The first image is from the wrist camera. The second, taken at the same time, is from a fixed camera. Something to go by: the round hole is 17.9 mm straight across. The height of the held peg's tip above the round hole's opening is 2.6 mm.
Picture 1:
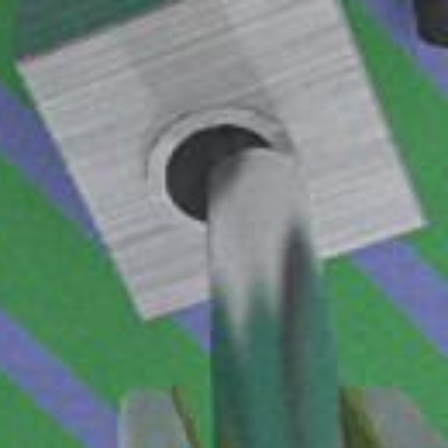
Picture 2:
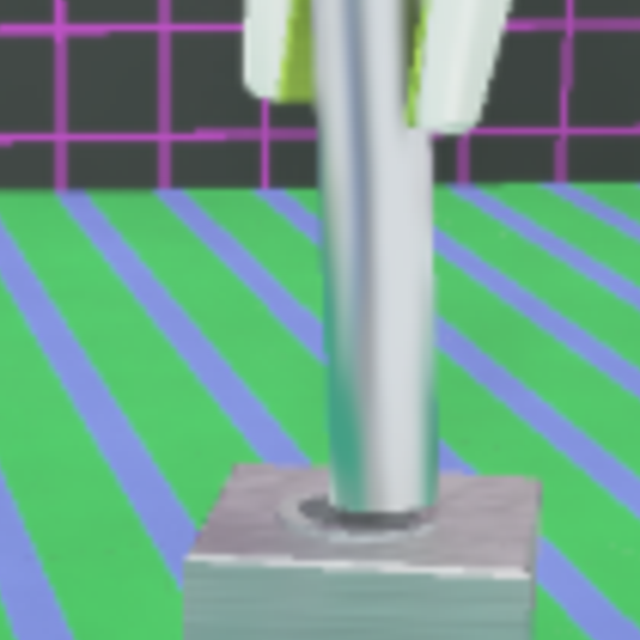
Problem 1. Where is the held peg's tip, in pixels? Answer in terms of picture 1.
(258,193)

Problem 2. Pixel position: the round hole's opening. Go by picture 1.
(223,175)

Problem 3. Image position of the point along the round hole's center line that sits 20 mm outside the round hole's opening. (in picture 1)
(238,246)

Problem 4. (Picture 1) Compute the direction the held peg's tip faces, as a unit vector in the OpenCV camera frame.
[0.17, -0.38, 0.91]

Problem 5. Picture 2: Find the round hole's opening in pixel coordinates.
(358,509)

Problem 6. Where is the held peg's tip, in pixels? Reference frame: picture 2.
(384,500)

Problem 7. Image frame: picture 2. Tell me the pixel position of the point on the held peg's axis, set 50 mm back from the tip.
(373,141)

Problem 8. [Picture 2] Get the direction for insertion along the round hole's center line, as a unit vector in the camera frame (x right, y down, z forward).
[-0.01, 0.92, 0.40]

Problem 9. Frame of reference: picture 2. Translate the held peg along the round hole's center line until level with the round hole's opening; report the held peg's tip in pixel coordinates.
(384,517)

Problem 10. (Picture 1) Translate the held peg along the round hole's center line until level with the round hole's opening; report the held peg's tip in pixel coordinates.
(256,185)

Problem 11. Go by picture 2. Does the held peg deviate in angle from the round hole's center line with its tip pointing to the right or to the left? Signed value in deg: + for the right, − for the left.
4

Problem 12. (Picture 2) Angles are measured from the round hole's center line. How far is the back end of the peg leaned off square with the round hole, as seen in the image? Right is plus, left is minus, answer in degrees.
-4°

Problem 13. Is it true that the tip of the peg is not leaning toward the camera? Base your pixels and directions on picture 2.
No

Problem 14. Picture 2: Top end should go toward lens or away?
toward

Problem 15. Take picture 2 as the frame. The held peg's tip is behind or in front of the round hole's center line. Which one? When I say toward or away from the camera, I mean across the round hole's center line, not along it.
In front

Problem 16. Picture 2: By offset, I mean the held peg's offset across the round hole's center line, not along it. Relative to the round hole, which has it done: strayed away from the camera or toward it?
toward
